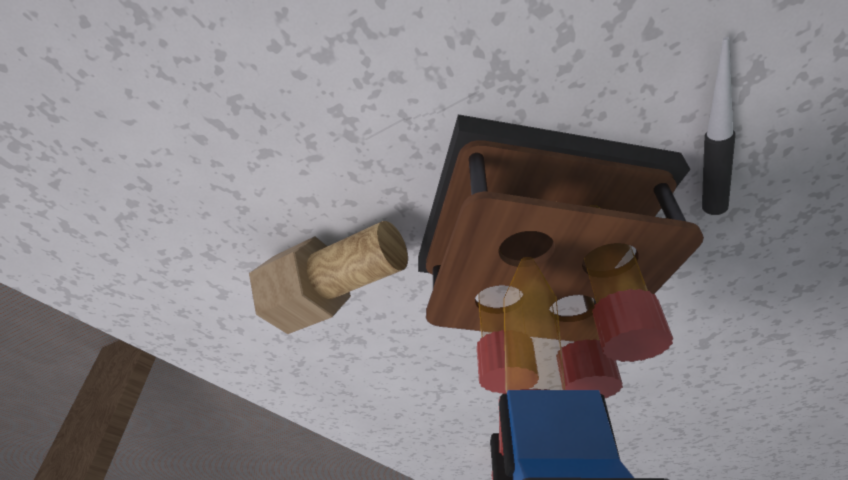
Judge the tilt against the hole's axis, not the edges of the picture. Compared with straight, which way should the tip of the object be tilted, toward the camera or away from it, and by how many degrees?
Away from the camera, 7°
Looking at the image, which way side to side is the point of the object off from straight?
Right
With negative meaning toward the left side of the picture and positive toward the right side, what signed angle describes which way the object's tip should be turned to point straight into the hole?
-5°
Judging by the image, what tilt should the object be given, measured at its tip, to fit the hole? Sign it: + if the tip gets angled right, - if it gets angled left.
-5°
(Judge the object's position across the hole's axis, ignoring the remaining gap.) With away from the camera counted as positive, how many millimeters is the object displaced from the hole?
-1.5 mm
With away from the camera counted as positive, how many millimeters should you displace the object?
1.5 mm
